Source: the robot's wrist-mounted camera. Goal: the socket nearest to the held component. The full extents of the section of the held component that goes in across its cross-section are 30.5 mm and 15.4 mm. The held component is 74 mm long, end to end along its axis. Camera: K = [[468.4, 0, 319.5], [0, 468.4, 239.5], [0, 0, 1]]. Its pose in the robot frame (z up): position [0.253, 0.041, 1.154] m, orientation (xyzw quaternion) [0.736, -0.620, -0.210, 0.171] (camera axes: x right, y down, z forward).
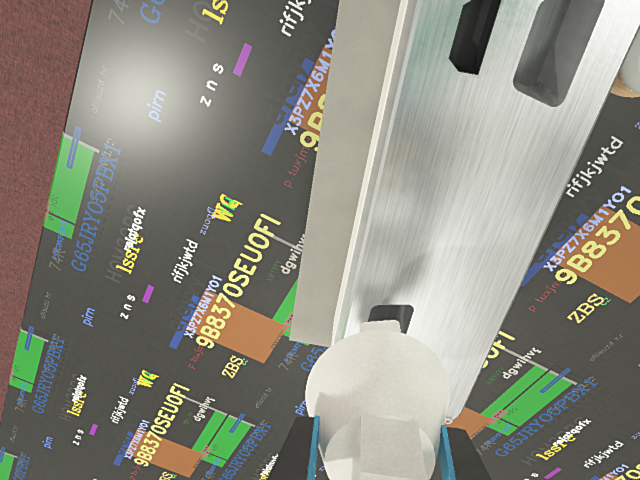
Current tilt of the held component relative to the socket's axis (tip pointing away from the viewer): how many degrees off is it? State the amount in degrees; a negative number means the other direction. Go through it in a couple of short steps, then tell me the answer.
If it were straight, the held component would be seen about 44° from end-on
It's seen about 38° from end-on
Its back end leans 44 - 38 = 6° toward the viewer, so its tip points away from the viewer
So: 6
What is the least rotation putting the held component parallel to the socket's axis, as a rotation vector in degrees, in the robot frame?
[0, -6, 0]
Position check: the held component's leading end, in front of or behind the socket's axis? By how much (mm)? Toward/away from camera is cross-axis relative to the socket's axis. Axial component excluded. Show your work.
Tip at (374, 347), socket at (386, 331)
Gap along the axis ≈ 12.8 mm
Pushed straight in, it lands at (374, 326)
Its miss has a component of 4.6 px toward the viewer
Scale that way ≈ 1.78 px/mm
Offset = 4.6 / 1.78 = 2.6 mm
So: in front, 2.6 mm
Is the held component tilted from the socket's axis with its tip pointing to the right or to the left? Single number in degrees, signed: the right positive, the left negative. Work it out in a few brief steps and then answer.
Tip at (374, 347)
50 mm back along its center line: (378, 449)
If it were straight, that would be at (374, 460)
The difference has a component of 4.1 px to the right
At about 3.24 px/mm, that's 4.1 / 3.24 = 1.3 mm
Its back end leans asin(1.3 / 50) = 1° that way, so its tip points to the left
So: -1
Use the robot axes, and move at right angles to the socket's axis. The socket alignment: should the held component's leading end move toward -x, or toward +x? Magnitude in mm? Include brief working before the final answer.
Move to the right ≈ 5.0 mm, along [0.22, -0.97, 0.00]
Move away from the viewer ≈ 2.6 mm, along [-0.97, -0.22, 0.00]
x: 5.0 × 0.22 + 2.6 × -0.97 = -1.4 mm
So: -x, 1.4 mm
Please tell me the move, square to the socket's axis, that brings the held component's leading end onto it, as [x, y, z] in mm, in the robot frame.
[-1.4, -5.4, 0.0]
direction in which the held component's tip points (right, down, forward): [0.08, -0.42, 0.91]
